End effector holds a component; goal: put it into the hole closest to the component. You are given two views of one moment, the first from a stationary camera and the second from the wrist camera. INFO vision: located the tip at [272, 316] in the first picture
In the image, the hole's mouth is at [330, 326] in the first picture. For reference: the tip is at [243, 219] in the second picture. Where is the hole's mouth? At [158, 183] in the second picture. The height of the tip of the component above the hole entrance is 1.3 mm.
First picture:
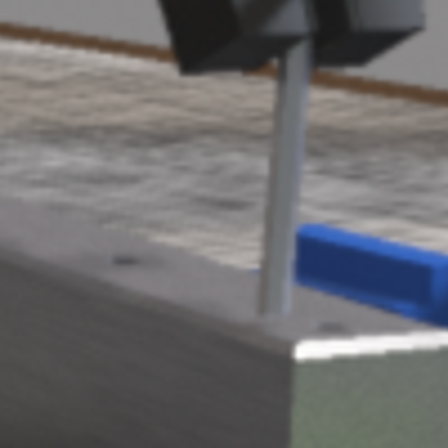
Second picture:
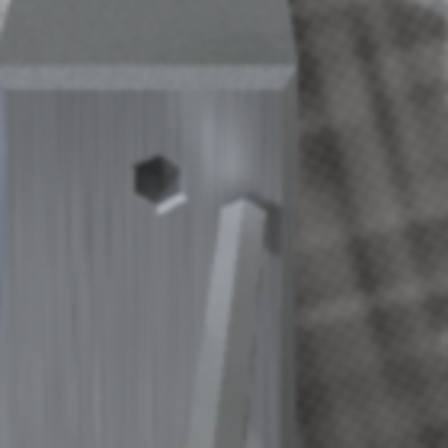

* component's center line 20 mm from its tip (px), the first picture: [286, 153]
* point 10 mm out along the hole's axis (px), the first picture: [334, 246]
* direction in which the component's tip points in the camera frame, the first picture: [-0.07, 0.99, 0.15]
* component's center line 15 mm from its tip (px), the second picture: [228, 347]
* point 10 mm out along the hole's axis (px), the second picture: [155, 249]
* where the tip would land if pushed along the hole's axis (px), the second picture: [243, 210]
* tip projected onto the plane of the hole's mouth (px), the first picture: [272, 326]
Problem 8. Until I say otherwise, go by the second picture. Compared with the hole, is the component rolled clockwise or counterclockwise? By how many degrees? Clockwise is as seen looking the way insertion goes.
0°
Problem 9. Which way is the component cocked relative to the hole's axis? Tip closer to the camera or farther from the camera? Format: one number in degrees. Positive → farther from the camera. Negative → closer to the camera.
-6
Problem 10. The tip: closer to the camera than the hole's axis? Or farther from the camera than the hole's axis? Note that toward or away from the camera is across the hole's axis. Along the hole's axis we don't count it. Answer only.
farther
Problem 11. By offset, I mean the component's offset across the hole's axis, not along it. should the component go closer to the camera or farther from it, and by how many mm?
closer to the camera, 2.5 mm
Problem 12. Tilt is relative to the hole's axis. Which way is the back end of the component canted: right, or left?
It's canted left.
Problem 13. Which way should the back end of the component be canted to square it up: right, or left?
It should be canted right.
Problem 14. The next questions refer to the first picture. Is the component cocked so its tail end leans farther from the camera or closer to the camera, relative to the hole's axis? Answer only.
farther
